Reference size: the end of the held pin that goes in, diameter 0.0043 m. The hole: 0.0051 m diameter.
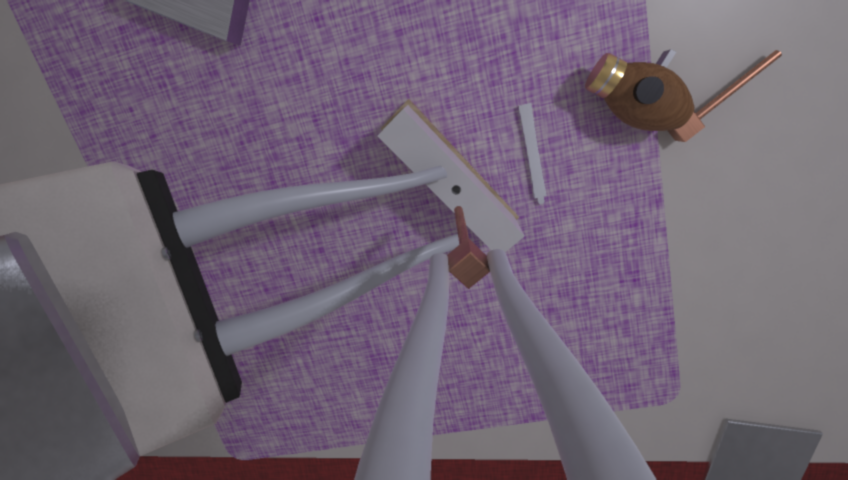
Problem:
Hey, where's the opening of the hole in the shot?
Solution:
(455, 190)
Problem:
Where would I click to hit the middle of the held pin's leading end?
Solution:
(458, 210)
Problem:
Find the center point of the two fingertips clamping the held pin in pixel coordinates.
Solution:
(467, 258)
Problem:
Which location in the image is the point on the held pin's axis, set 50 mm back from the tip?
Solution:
(467, 257)
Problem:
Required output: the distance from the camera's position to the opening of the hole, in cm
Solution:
21.2 cm
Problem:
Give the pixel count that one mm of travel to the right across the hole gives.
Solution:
1.9
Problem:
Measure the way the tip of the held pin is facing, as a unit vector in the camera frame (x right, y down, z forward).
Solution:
[0.00, -0.41, 0.91]
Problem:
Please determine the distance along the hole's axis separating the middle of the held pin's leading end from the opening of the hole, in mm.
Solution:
21 mm
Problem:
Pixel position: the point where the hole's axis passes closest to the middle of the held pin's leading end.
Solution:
(457, 201)
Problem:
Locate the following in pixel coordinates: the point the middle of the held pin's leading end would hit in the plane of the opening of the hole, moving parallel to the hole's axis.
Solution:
(456, 197)
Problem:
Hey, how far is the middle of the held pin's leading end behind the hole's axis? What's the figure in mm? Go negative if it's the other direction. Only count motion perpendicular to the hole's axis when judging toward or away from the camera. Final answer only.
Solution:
4
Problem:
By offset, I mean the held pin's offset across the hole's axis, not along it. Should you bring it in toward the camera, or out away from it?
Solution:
In toward the camera
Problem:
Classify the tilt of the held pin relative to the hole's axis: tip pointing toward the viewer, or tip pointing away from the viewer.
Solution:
Toward
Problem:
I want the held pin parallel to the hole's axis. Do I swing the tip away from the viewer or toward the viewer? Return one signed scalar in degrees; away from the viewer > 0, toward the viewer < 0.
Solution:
3
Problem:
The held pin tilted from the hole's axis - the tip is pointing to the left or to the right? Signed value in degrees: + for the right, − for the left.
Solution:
-1
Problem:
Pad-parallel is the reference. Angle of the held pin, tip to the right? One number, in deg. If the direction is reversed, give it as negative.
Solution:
-1
